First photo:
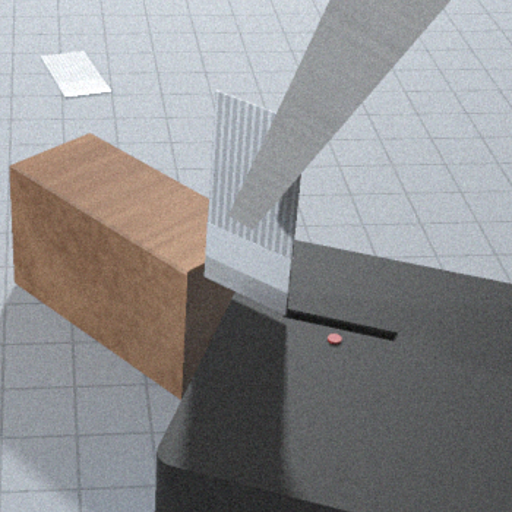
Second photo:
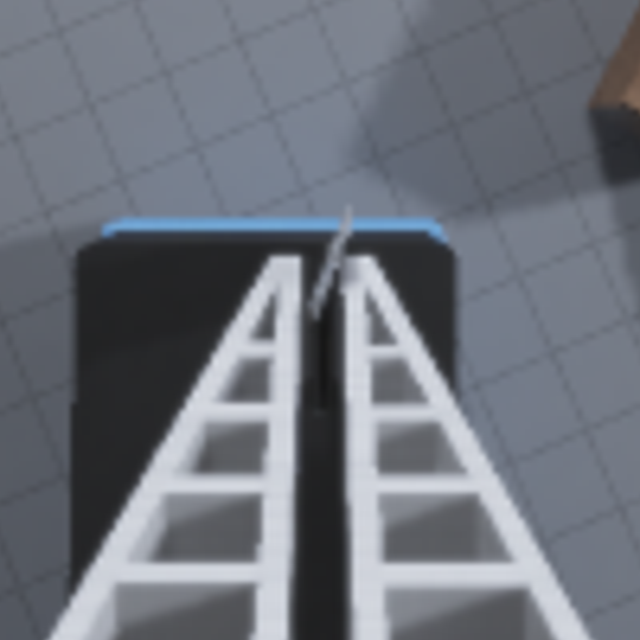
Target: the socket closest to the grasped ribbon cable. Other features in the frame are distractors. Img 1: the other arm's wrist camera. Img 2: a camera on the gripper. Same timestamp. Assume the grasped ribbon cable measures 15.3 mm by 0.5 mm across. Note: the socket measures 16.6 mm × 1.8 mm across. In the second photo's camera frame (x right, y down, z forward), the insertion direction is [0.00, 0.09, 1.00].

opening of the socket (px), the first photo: [340, 324]
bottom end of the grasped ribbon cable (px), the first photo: [244, 294]
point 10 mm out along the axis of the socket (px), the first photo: [347, 269]
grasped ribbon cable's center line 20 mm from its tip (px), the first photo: [254, 182]
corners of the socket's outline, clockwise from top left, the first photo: [287, 309], [396, 333], [393, 340], [284, 316]
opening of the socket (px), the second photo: [322, 357]
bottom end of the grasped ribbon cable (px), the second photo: [329, 256]
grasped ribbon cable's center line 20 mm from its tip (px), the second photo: [330, 267]
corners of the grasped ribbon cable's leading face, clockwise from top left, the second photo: [345, 208], [348, 210], [313, 304], [310, 303]
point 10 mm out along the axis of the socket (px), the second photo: [322, 367]
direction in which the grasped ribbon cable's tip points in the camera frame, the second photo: [0.00, 0.09, 1.00]
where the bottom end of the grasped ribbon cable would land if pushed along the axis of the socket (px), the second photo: [329, 256]
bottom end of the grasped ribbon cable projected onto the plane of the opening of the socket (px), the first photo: [244, 299]
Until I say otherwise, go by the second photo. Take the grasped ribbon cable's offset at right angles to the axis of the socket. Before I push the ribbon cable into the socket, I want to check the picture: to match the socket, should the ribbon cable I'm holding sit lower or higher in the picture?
lower
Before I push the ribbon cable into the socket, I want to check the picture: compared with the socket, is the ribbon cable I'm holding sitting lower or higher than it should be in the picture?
higher
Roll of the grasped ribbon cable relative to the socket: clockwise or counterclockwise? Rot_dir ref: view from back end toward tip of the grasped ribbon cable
clockwise
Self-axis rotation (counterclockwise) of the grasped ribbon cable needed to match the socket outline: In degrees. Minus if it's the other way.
20
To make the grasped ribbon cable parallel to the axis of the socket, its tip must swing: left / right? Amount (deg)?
0°
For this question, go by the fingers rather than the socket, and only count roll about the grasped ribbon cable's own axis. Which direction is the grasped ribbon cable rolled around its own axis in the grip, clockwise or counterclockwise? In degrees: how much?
20° clockwise
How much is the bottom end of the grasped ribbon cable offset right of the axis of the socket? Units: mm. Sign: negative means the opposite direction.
1
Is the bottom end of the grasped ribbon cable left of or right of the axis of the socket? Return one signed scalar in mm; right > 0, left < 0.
1
